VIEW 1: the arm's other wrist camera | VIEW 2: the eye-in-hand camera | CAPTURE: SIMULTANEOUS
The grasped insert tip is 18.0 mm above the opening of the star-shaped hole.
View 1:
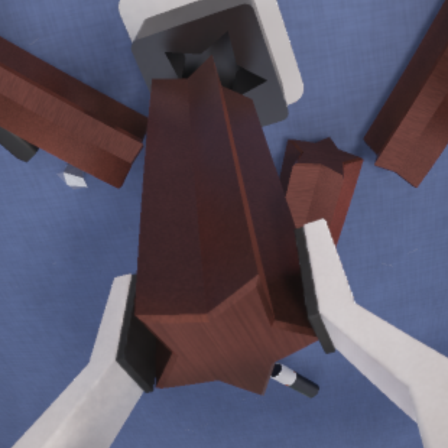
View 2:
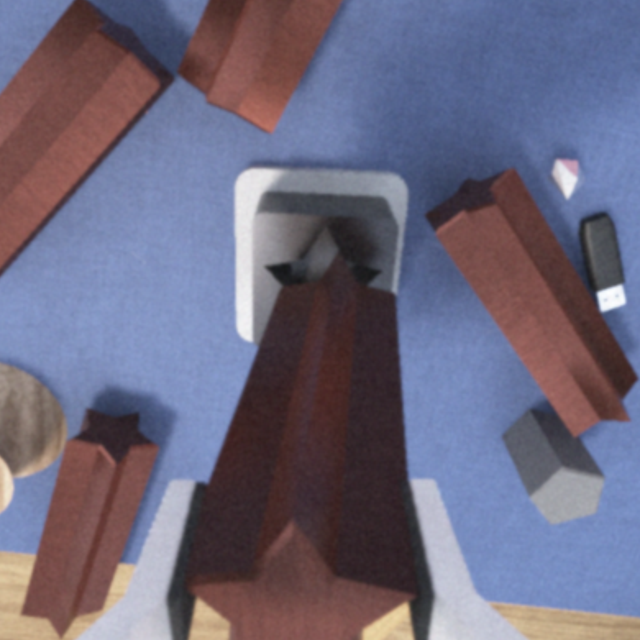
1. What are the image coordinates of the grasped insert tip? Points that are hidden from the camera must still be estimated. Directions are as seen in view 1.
(198, 103)
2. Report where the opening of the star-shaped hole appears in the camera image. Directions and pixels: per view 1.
(211, 81)
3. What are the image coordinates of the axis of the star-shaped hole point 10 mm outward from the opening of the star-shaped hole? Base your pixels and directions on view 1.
(210, 91)
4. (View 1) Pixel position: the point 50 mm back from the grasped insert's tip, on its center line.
(205, 163)
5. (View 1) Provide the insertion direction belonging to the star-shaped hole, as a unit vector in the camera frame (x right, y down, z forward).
[-0.03, -0.42, 0.91]
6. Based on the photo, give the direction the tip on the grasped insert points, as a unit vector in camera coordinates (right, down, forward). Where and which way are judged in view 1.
[-0.13, -0.39, 0.91]
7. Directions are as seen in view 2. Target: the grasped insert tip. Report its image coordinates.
(337, 305)
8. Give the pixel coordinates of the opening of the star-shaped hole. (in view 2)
(322, 286)
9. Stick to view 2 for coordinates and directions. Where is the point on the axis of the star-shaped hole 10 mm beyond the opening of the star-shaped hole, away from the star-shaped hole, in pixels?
(323, 296)
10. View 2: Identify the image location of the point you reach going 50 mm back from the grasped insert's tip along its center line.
(327, 375)
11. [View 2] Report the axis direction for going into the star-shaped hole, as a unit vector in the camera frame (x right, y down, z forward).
[-0.03, -0.42, 0.91]
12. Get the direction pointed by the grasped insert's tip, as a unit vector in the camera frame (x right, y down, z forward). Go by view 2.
[0.07, -0.42, 0.91]
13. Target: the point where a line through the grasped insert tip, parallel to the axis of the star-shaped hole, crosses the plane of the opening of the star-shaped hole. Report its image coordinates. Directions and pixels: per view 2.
(335, 286)
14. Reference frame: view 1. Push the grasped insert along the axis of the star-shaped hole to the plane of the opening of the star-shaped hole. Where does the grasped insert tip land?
(200, 85)
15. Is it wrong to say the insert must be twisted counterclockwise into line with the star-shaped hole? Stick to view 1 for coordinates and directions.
Yes
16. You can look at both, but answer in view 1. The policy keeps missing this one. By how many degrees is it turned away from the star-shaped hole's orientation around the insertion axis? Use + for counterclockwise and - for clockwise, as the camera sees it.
2°
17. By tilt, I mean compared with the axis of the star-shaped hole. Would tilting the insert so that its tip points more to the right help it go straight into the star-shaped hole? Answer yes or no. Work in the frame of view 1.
yes
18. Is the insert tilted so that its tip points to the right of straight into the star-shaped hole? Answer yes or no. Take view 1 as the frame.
no
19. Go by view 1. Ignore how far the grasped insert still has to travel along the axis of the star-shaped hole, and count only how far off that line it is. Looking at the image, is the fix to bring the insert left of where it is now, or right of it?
The fix is to bring it right.
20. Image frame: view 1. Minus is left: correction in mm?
5 mm
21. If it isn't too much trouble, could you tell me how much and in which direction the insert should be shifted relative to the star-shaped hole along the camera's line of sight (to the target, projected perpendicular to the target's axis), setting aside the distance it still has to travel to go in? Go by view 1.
2 mm toward the camera
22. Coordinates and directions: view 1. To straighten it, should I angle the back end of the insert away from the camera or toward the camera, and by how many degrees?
Away from the camera, 3 degrees
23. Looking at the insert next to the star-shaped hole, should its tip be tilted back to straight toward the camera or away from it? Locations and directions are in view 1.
Its tip should be tilted back toward the camera.
